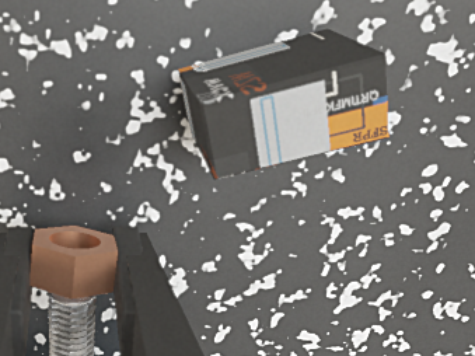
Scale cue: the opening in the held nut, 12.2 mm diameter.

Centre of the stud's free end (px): (72, 289)
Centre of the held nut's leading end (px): (71, 280)
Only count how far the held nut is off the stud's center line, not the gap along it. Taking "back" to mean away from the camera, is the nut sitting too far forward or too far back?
too far forward
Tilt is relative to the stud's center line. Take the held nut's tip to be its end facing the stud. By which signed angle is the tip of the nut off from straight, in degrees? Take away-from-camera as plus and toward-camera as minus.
-12°
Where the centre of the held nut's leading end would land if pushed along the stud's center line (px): (71, 292)
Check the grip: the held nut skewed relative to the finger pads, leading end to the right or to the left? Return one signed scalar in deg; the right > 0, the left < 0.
-5
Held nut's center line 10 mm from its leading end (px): (74, 240)
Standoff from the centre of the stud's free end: 3.5 mm
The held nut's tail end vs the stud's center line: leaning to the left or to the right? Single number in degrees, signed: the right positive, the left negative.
4
